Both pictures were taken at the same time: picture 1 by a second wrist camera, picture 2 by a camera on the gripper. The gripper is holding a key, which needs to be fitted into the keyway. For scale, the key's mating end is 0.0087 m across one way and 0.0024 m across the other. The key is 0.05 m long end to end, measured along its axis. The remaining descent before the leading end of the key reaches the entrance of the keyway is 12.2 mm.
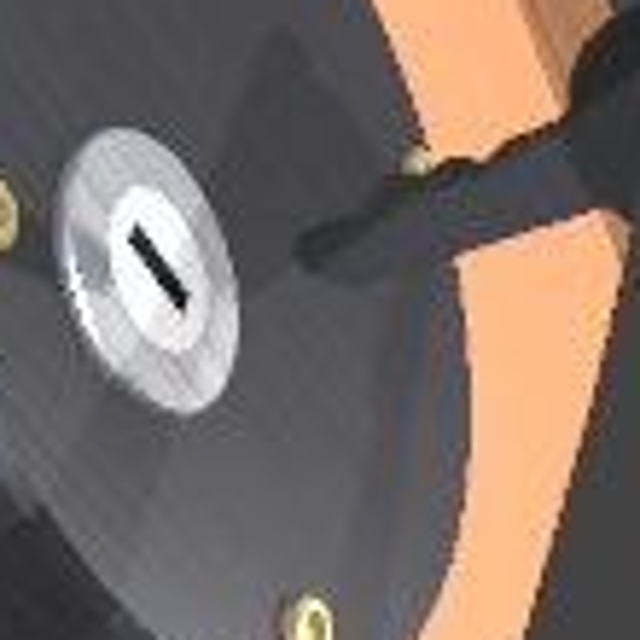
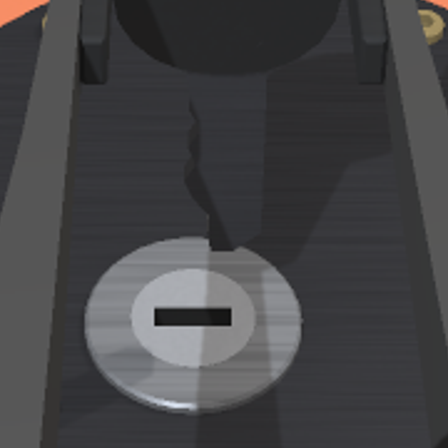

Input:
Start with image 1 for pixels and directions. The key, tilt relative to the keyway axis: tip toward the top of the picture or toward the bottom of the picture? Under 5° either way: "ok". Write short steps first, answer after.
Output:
Tip at (301, 254)
30 mm back along its center line: (621, 148)
If it were straight, that would be at (621, 158)
The difference has a component of 9.2 px toward the top of the picture
At about 12.12 px/mm, that's 9.2 / 12.12 = 0.8 mm
Its rear end leans asin(0.8 / 30) = 2° that way, so its tip points toward the bottom of the picture
Answer: ok

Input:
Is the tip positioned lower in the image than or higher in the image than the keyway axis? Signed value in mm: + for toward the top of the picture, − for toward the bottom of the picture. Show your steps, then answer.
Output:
Tip at (301, 254), keyway at (159, 269)
Gap along the axis ≈ 12.2 mm
Pushed straight in, it lands at (179, 291)
Its miss has a component of 26.9 px toward the bottom of the picture
Scale that way ≈ 11.52 px/mm
Offset = 26.9 / 11.52 = 2.3 mm
Answer: -2.3

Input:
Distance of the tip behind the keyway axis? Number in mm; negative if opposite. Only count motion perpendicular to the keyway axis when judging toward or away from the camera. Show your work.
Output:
Image 1: tip at (301, 254), keyway at (159, 269)
Image 2: tip at (221, 243), keyway at (193, 316)
Let g be the gap along the axis, d the offset away from image 1's camera, and s the offset downward in image 1
s ≈ 2.3 mm
In image 1 it looks 11.6 mm out along the axis: 0.87 g + 0.5 d = 11.6
In image 2 it looks 3.1 mm across the axis (right is positive): 0.54 d + 0.84 s = 3.1
Solving: g = 12.1 mm, d = 2.2 mm
Answer: 2.2

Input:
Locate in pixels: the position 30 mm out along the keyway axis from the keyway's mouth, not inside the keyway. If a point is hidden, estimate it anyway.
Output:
(471, 174)

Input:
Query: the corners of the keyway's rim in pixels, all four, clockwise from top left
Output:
(135, 220), (190, 295), (182, 317), (126, 241)

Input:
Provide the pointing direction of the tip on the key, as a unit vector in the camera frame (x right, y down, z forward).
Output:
[-0.93, 0.31, 0.22]

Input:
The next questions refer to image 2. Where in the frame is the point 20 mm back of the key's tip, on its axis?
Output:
(224, 110)

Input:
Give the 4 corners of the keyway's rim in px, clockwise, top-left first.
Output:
(154, 307), (231, 307), (232, 326), (154, 326)

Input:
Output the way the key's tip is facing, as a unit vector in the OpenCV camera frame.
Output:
[0.00, 0.81, 0.58]

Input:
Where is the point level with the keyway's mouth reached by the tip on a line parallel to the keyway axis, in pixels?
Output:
(219, 313)
